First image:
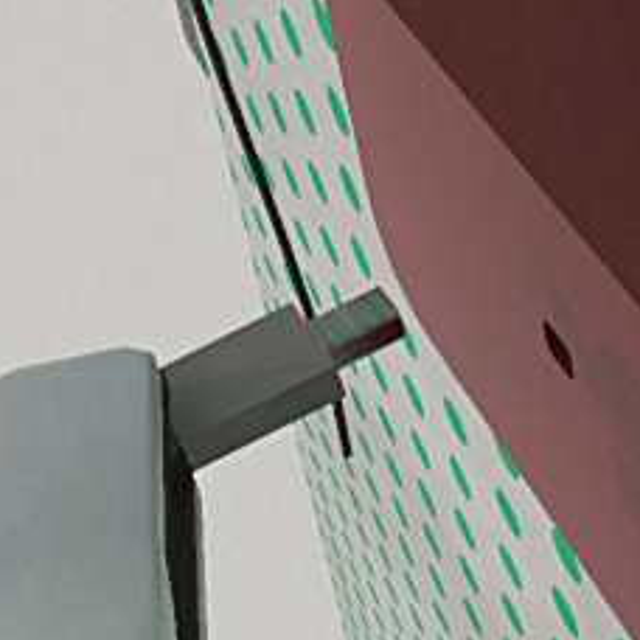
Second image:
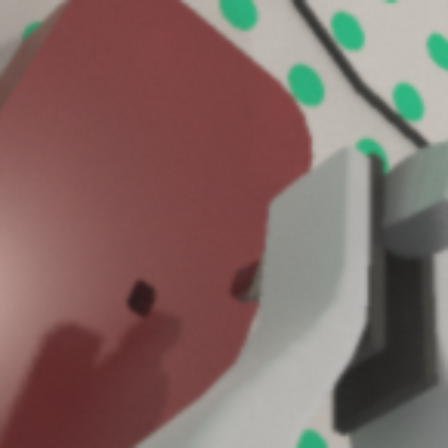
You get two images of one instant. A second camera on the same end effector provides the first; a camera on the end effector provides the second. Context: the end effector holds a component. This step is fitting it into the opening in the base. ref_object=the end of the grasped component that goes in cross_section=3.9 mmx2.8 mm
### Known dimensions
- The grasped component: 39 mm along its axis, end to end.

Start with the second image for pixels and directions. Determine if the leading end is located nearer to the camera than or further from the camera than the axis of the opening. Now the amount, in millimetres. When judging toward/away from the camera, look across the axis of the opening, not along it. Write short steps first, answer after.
The second image: leading end at (241, 286), opening at (141, 298)
The first image: leading end at (392, 311), opening at (558, 349)
Let g be the gap along the axis, d the offset away from the second image's camera, and s the offset downward in the second image
s ≈ 3.7 mm
In the second image it looks 11.0 mm out along the axis: 0.57 g + 0.82 d - 0.02 s = 11.0
In the first image it looks 8.9 mm out along the axis: 0.97 g + 0.03 d - 0.25 s = 8.9
Solving: g = 9.9 mm, d = 6.6 mm
So: Further, 6.6 mm

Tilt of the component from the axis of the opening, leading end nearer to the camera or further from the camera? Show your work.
If it were straight, the component would be seen about 40° from end-on
It's seen about 36° from end-on
Its tail end leans 40 - 36 = 4° nearer to the camera, so its leading end points further from the camera
So: Further

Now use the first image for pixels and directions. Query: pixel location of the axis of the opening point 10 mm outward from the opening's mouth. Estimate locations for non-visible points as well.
(425, 406)

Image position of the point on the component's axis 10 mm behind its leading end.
(260, 377)

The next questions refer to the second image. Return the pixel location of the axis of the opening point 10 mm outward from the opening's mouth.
(187, 276)

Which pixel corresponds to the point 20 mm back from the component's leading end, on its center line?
(346, 238)

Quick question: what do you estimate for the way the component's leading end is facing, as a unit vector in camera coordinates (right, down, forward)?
[-0.63, 0.27, 0.73]

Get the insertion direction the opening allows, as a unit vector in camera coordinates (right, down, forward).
[-0.66, 0.28, 0.69]

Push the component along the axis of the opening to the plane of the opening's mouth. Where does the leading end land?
(194, 307)

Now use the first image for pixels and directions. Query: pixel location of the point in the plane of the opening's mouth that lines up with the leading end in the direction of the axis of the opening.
(528, 252)
